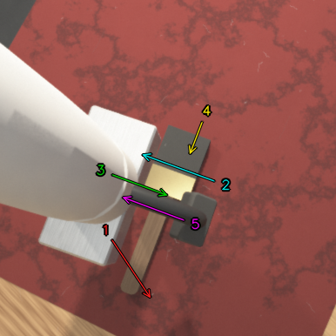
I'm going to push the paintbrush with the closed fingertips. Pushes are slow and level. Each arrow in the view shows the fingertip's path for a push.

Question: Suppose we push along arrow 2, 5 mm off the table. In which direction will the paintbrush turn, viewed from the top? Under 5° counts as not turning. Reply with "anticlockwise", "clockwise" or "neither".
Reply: anticlockwise
